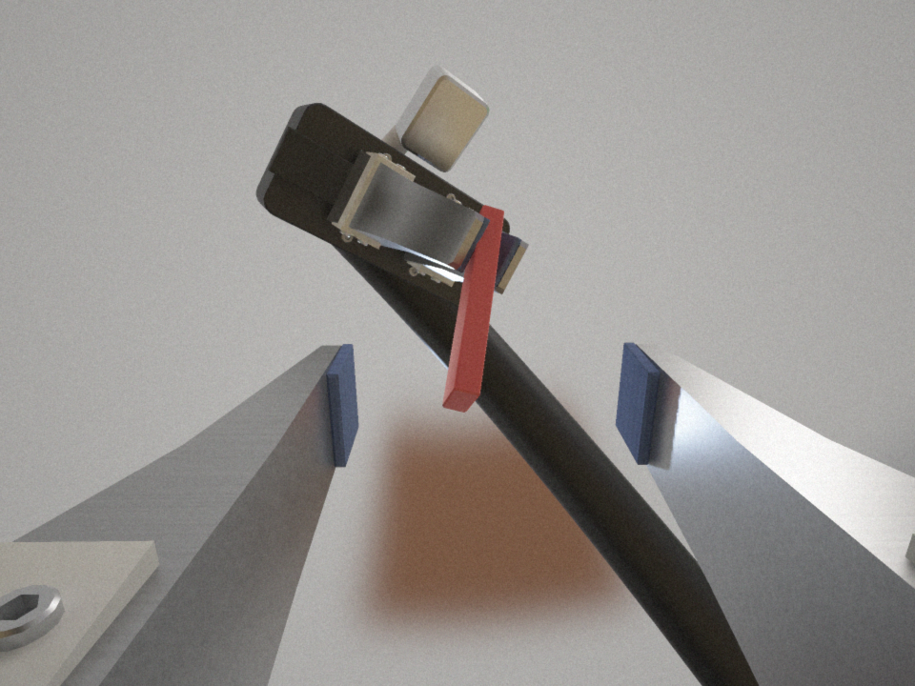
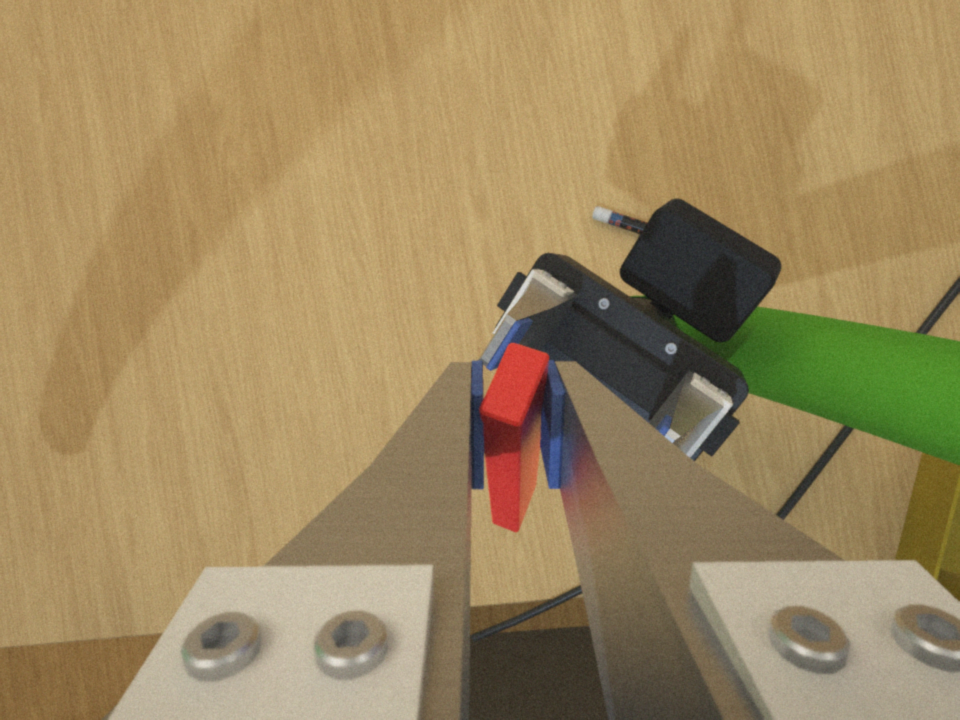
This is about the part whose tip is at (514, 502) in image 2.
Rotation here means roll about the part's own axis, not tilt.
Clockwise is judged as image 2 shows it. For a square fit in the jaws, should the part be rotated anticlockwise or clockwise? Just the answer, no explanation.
anticlockwise
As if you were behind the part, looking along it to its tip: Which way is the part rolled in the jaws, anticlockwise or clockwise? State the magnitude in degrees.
22.9° clockwise
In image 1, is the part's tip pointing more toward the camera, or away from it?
toward
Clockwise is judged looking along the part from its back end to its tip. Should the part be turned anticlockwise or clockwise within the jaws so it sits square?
anticlockwise
